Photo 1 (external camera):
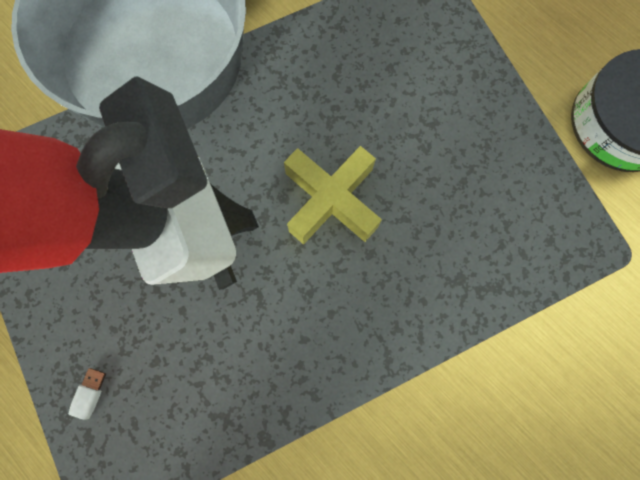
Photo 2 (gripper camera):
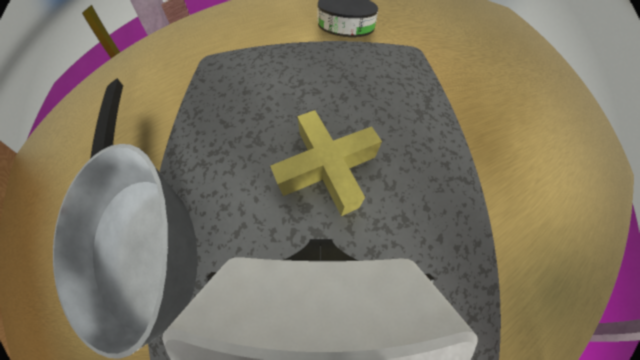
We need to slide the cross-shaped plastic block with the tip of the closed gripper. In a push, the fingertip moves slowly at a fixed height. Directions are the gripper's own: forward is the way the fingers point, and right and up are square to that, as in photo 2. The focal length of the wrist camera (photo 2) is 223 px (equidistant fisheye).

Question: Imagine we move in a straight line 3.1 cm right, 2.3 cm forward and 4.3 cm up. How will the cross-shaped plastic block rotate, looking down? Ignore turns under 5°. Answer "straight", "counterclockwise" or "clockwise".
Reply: counterclockwise
